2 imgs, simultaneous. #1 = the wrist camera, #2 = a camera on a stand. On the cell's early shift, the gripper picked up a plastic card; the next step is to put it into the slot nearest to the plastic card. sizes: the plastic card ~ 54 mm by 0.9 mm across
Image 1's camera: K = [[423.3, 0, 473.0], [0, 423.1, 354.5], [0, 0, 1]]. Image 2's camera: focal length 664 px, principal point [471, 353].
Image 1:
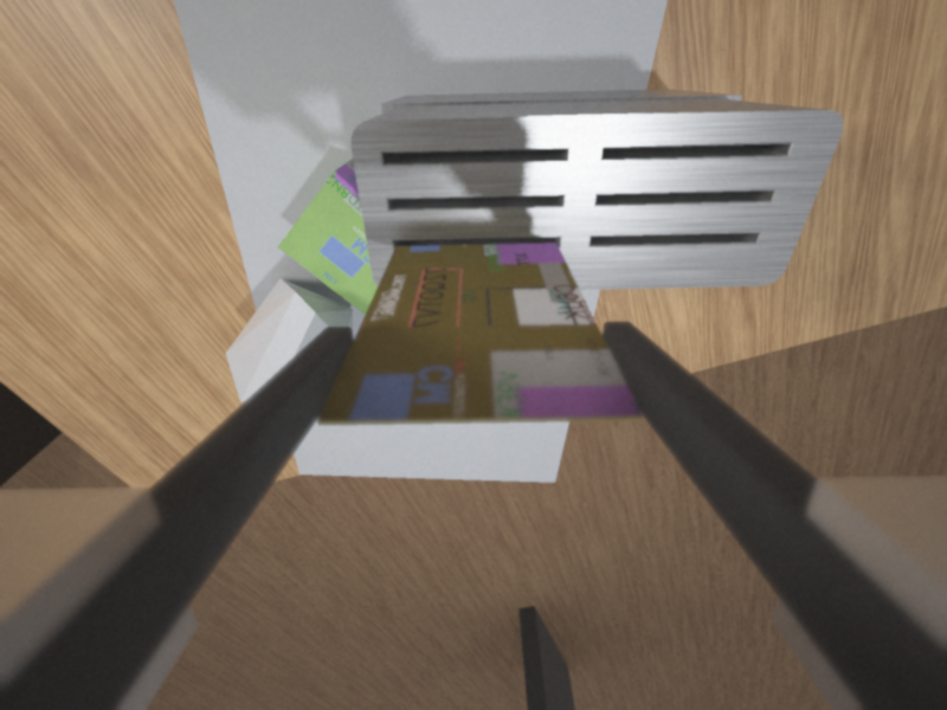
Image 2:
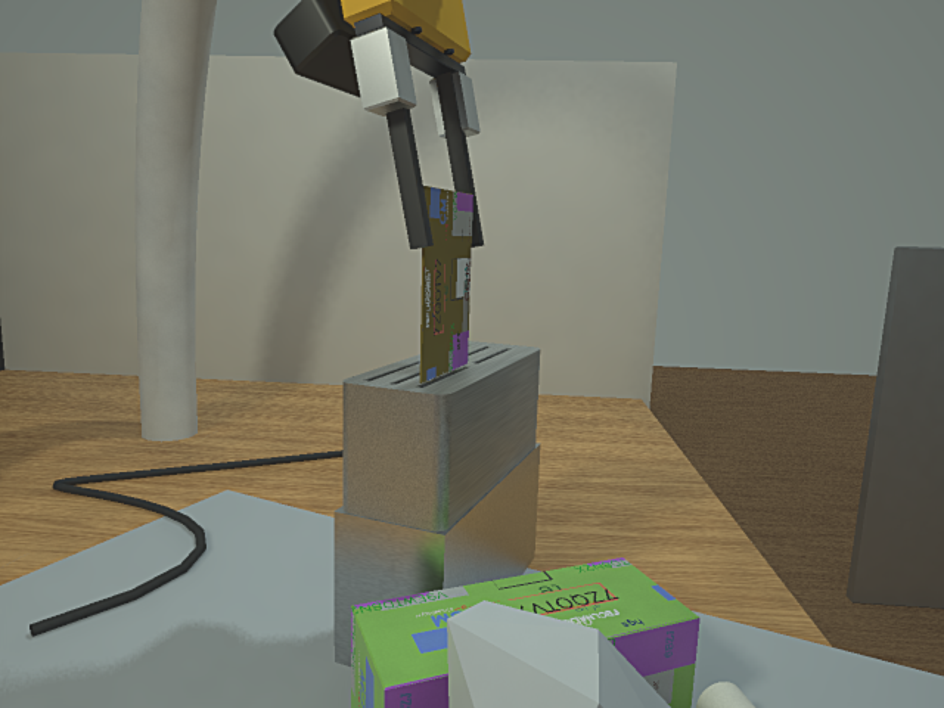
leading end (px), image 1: [476, 245]
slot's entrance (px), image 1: [476, 243]
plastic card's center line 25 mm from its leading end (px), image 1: [476, 275]
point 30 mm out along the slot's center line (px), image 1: [477, 279]
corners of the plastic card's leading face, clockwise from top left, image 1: [399, 246], [552, 243], [552, 245], [400, 248]
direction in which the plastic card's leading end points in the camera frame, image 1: [0.00, -0.55, 0.83]
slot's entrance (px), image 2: [445, 375]
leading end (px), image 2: [445, 372]
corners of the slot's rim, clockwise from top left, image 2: [415, 386], [464, 366], [470, 366], [422, 387]
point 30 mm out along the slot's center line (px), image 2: [446, 314]
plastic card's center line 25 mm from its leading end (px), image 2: [446, 321]
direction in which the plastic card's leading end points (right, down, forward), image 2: [-0.03, 0.98, 0.17]
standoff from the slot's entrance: 1.6 mm
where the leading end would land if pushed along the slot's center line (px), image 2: [445, 376]
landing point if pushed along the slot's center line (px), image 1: [476, 244]
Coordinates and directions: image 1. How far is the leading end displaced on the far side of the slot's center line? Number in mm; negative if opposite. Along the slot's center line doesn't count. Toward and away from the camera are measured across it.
0.2
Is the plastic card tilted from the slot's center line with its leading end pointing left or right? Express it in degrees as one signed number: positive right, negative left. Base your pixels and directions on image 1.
0
